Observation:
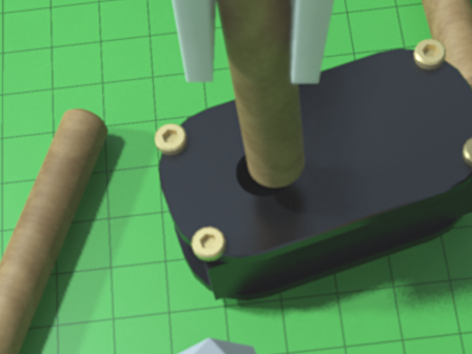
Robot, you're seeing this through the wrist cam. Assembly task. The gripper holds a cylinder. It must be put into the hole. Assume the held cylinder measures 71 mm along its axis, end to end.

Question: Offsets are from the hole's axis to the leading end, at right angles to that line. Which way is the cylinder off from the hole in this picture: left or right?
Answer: right

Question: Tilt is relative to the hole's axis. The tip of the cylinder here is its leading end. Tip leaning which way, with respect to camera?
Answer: Toward the camera.

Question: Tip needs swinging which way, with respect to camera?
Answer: Away from the camera.

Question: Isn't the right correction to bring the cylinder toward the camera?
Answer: No

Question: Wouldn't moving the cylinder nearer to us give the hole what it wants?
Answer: No

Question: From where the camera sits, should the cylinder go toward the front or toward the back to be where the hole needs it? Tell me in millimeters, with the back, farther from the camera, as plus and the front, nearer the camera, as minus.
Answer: +3.4 mm

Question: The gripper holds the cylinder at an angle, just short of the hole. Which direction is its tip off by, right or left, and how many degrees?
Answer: Right, 2 degrees

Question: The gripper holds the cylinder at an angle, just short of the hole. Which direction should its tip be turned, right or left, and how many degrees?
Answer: Left, 2 degrees

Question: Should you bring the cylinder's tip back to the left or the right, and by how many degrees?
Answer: The left, 2°
